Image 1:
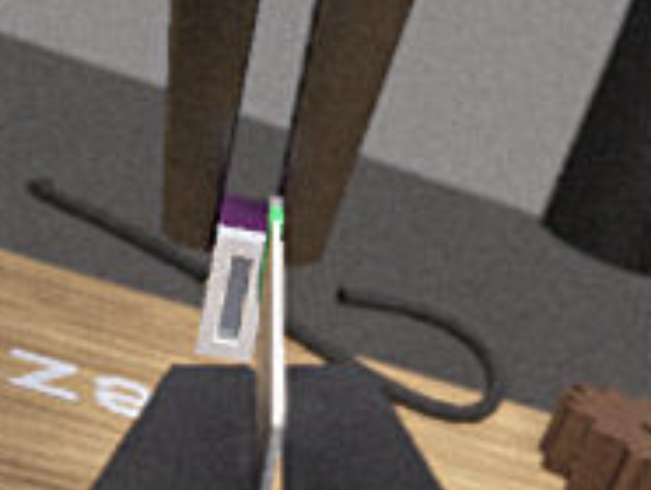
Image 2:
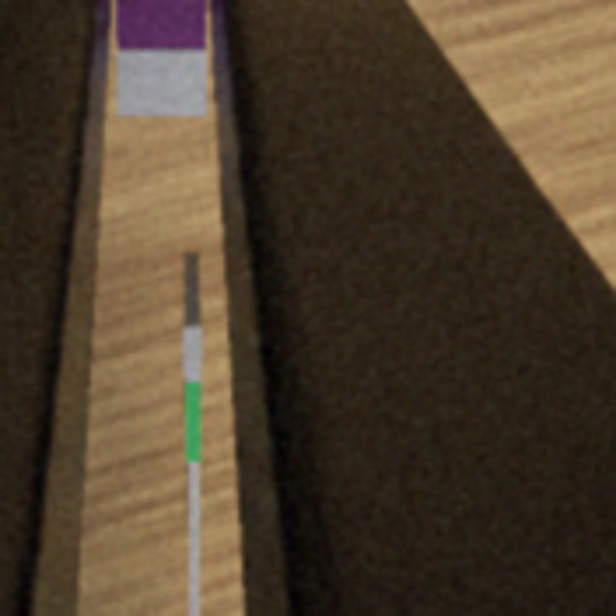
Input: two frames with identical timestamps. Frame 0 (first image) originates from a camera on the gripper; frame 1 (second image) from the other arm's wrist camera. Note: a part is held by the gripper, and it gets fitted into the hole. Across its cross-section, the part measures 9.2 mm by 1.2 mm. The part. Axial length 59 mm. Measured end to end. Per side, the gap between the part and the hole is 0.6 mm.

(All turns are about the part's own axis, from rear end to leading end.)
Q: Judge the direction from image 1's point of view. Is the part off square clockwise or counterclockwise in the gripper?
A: clockwise
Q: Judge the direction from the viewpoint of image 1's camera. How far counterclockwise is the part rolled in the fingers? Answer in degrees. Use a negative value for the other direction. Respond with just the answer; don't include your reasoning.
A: -9
